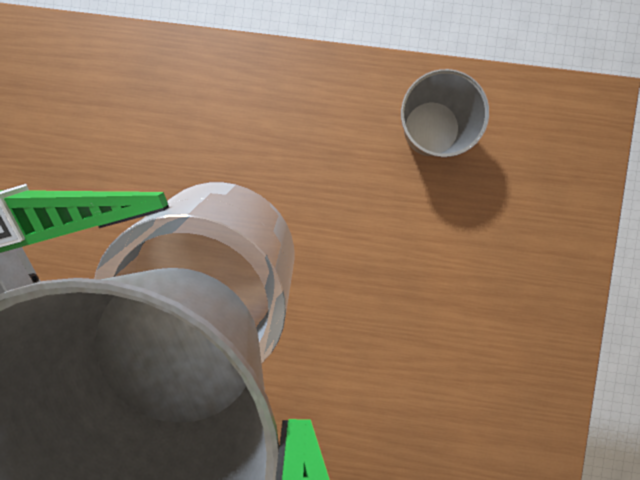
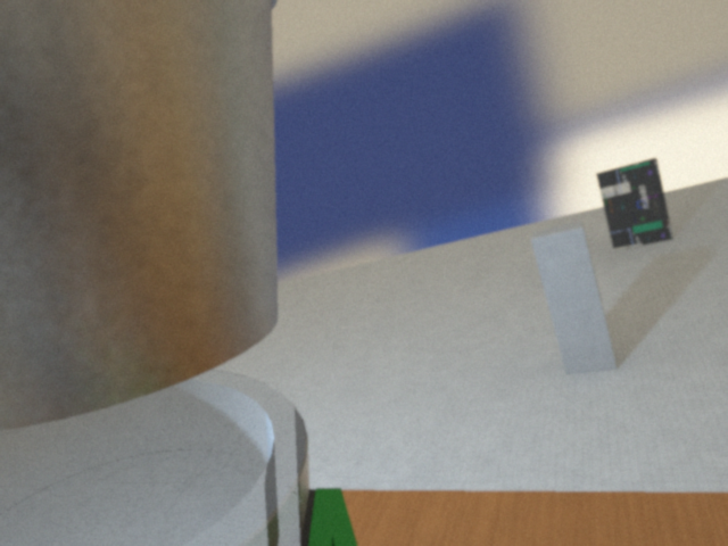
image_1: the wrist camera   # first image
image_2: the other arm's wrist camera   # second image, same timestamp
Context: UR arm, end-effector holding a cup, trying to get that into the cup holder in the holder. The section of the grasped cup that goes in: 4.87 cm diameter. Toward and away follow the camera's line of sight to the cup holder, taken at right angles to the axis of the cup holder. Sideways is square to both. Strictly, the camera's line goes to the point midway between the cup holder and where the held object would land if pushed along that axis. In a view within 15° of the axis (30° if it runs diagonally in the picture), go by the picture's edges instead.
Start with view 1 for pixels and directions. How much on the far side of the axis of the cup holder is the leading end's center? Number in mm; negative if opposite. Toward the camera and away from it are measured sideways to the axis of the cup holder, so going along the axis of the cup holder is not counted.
2.5
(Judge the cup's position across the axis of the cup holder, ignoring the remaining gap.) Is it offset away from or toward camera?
Away
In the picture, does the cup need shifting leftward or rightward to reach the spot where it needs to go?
It needs shifting leftward.
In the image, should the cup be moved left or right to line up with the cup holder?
Left
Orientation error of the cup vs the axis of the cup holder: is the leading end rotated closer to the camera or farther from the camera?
Farther
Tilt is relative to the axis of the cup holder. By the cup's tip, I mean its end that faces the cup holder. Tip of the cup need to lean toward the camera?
Yes
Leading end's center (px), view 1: (177, 348)
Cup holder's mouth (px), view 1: (189, 307)
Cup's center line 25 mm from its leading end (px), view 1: (144, 391)
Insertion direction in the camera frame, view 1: [0.00, -0.33, 0.95]
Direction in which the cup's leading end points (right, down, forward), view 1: [-0.02, -0.17, 0.99]
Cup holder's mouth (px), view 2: (110, 454)
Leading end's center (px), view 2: (120, 348)
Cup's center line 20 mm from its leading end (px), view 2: (86, 220)
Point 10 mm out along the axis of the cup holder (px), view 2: (102, 399)
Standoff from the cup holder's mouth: 18.5 mm
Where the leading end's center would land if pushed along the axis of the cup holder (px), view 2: (134, 453)
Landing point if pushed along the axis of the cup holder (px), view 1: (194, 317)
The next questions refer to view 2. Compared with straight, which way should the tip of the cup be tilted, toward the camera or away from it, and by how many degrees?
Away from the camera, 7.5°
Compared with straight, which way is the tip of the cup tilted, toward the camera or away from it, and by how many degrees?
Toward the camera, 7.5°
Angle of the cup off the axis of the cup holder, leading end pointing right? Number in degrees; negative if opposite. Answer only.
5.8
